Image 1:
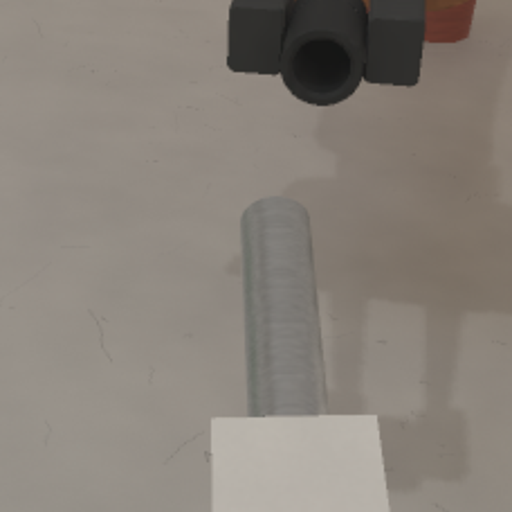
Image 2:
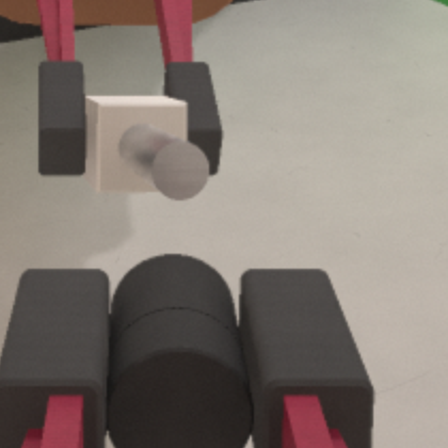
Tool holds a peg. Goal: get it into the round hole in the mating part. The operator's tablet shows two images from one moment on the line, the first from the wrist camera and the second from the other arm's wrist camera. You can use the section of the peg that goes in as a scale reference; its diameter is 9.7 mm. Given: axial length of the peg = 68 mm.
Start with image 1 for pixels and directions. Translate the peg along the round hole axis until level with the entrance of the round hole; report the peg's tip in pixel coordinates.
(304, 69)

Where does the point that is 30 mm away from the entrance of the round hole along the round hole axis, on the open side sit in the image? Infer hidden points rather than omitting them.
(308, 145)

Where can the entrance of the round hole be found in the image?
(321, 68)

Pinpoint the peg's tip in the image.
(275, 222)

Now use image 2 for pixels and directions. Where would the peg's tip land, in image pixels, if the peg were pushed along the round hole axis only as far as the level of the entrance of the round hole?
(197, 313)

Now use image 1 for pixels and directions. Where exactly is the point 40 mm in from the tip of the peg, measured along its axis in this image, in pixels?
(291, 458)

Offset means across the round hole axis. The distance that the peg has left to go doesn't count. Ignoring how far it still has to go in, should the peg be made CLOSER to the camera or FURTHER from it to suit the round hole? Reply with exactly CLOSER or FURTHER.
CLOSER

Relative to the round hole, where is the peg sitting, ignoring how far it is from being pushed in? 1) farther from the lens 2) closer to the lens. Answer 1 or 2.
1

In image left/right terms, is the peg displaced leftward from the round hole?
Yes

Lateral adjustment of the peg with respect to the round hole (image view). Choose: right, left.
Right

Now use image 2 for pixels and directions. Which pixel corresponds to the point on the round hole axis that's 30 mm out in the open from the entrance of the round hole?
(166, 219)

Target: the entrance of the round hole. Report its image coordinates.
(172, 310)

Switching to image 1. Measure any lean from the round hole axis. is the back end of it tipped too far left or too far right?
right

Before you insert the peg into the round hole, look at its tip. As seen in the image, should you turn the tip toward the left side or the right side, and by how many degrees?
The right side, 9.8 degrees

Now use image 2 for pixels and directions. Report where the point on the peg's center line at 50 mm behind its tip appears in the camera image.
(135, 143)

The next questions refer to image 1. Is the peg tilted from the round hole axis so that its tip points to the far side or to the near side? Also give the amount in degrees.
Near side, 11.0°

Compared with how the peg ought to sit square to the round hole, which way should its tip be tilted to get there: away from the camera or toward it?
Away from the camera

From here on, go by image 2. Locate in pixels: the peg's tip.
(180, 170)
